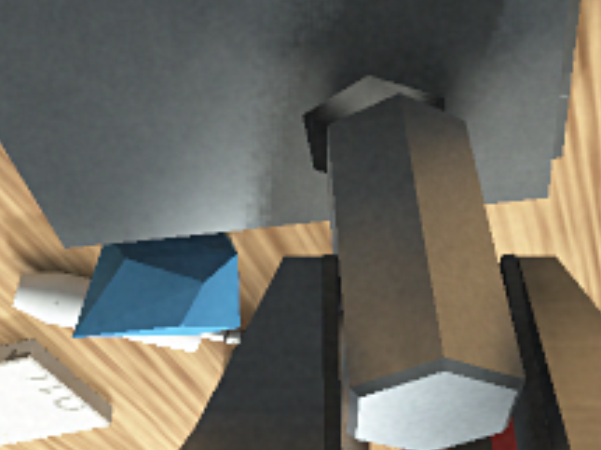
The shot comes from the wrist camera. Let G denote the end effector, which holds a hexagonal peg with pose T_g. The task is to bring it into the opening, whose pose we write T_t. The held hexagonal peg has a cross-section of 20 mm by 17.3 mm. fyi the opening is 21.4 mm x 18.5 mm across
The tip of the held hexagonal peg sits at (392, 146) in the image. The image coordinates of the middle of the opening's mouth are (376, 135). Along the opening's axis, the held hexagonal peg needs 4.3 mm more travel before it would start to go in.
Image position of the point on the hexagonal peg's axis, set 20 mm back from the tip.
(411, 269)
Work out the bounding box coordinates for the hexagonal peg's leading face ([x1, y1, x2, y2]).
[333, 97, 455, 189]
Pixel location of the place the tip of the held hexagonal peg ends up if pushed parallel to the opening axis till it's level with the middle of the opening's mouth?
(390, 122)
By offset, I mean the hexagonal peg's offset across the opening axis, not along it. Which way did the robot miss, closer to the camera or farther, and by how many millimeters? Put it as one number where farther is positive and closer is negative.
-2.1 mm
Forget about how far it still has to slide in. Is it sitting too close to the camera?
Yes
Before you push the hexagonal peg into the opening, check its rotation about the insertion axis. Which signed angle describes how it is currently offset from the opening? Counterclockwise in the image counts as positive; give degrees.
-8°
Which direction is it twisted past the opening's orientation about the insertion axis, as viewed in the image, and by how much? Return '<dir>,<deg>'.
clockwise,8
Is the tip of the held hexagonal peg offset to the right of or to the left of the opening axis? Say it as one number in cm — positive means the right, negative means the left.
0.21
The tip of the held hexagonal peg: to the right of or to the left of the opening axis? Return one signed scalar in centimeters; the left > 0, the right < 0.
-0.21
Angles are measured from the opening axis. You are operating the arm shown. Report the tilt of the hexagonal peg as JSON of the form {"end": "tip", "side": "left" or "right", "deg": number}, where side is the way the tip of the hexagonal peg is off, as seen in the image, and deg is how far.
{"end": "tip", "side": "left", "deg": 2}
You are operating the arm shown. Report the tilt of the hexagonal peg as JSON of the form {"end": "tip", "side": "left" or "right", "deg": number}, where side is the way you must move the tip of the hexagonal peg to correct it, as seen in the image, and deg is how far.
{"end": "tip", "side": "right", "deg": 2}
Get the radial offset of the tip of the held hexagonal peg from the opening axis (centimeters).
0.29
